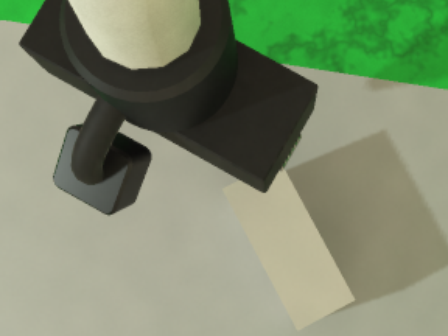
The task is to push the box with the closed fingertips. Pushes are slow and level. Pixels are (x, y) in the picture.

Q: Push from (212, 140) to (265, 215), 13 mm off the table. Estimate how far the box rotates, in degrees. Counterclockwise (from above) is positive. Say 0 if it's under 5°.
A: 0
